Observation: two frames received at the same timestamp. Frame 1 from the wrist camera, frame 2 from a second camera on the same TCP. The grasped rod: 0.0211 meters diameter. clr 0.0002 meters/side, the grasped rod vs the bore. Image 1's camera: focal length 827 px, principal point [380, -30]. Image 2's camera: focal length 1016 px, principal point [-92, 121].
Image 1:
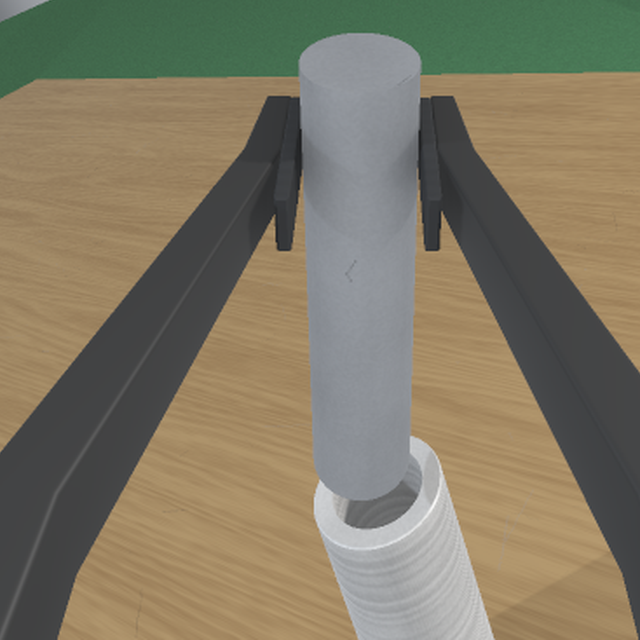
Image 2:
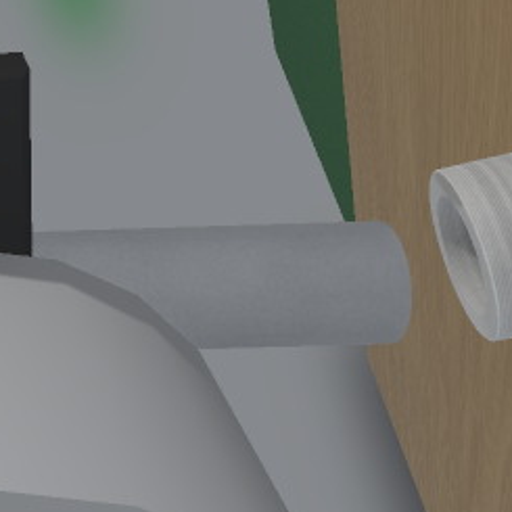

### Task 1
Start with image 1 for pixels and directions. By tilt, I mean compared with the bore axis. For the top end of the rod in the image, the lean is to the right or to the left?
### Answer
right
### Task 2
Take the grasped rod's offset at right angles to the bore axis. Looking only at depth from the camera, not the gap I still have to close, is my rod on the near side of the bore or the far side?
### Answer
It's on the near side.
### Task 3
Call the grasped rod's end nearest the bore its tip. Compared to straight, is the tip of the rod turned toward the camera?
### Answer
No
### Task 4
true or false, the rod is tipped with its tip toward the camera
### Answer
false
